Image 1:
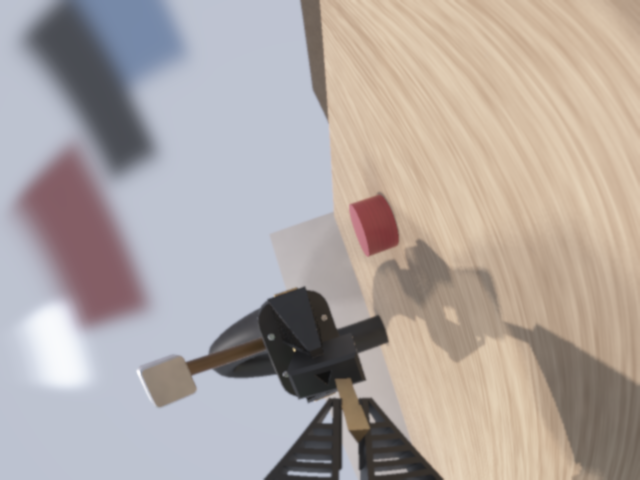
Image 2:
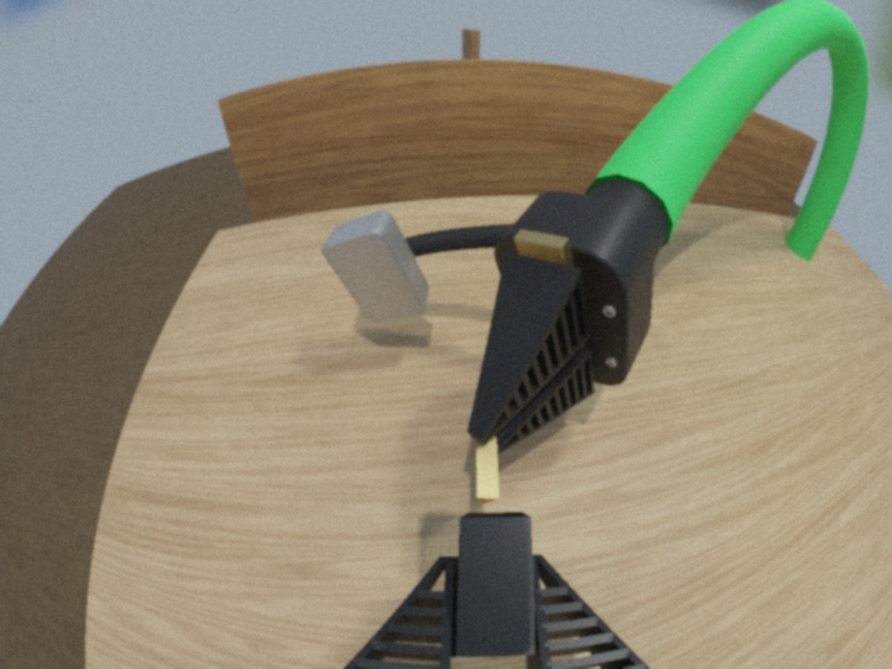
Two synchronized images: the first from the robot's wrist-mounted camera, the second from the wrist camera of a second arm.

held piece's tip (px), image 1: [342, 382]
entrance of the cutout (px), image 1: [324, 376]
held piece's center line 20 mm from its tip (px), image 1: [348, 401]
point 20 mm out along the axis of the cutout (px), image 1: [324, 394]
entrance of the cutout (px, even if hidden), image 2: [484, 523]
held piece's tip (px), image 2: [486, 500]
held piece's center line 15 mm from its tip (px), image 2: [485, 461]
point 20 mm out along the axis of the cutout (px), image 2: [484, 465]
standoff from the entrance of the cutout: 10.3 mm
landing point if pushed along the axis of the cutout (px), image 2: [487, 528]
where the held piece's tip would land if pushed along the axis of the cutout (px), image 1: [341, 374]
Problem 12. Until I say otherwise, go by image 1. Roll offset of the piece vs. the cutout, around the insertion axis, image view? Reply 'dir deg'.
cw 20
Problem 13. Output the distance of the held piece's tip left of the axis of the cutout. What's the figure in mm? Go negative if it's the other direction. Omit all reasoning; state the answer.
-9.0
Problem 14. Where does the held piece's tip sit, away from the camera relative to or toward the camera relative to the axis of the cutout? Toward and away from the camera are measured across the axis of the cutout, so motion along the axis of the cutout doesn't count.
toward
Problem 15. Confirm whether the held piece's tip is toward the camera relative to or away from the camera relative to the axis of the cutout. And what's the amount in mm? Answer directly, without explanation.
toward, 1.2 mm
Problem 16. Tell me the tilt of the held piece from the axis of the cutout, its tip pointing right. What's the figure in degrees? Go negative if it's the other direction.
-5
